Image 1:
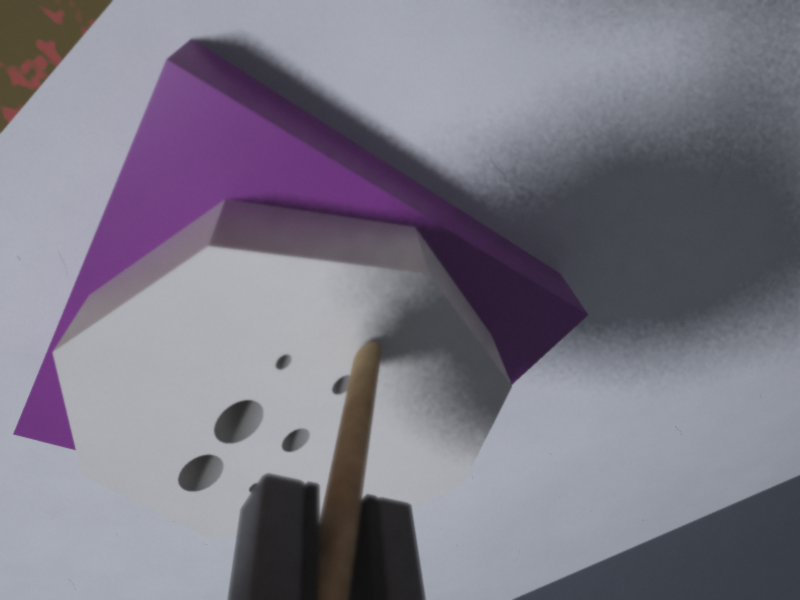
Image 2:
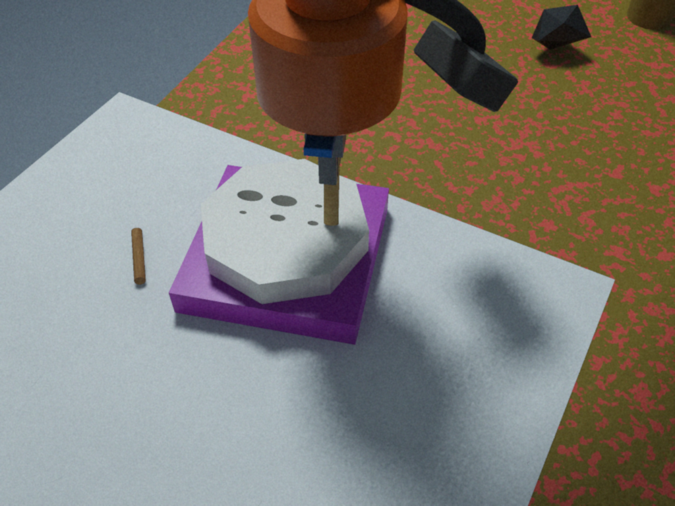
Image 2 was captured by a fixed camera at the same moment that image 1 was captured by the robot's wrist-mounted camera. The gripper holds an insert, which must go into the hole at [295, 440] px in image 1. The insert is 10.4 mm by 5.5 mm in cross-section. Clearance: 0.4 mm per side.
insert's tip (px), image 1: [367, 357]
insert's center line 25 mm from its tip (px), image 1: [353, 435]
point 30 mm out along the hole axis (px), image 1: [289, 548]
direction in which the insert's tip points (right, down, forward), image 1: [0.05, -0.52, 0.85]
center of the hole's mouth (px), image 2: [277, 217]
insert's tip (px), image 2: [331, 223]
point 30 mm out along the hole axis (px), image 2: [274, 186]
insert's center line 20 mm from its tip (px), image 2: [331, 198]
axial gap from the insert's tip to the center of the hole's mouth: 2 mm
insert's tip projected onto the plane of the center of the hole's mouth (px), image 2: [331, 225]
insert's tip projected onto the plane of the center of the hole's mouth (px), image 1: [366, 351]
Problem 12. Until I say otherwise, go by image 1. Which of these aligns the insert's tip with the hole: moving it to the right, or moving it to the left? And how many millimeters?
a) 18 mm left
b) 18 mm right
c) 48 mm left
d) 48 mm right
a
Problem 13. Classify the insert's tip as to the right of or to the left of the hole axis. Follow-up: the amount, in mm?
18 mm right
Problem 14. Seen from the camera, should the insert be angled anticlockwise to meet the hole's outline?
No
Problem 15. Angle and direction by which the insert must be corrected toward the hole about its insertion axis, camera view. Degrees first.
5° clockwise
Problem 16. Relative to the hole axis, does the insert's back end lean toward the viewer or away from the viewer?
toward
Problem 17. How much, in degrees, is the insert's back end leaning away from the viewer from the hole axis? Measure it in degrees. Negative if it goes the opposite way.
-5
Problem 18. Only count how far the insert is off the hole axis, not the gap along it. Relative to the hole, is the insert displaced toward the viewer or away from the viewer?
Toward the viewer
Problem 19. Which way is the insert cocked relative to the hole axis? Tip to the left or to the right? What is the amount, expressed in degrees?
10° right
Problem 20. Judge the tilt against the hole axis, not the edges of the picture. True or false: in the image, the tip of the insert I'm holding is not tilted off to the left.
True
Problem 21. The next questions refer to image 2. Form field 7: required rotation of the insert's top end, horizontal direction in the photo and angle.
Left, 2°
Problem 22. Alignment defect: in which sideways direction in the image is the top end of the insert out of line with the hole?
Right
